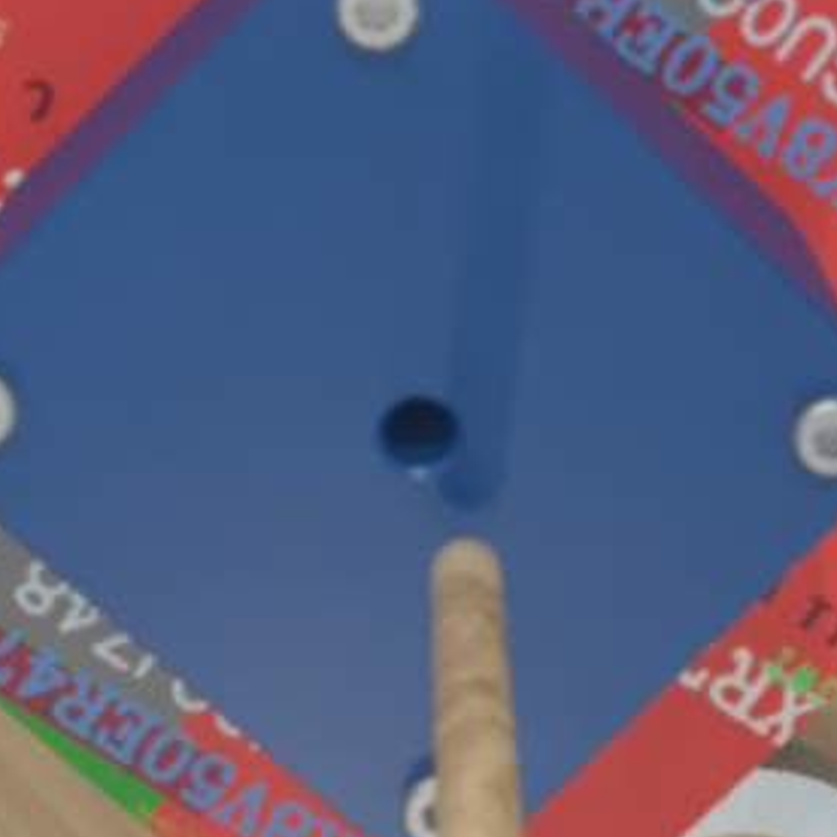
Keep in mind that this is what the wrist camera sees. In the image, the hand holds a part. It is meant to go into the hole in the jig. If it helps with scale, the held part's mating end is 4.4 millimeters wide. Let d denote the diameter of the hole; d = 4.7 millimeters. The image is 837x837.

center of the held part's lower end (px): (465, 569)
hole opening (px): (418, 436)
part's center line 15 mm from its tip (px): (472, 708)
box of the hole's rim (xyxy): [382, 402, 455, 471]
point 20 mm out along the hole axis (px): (424, 601)
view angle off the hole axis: 26°
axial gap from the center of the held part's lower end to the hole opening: 4 mm
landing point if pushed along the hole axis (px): (462, 536)
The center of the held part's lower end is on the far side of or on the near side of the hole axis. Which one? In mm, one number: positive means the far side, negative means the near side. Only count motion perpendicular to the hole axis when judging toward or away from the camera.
7
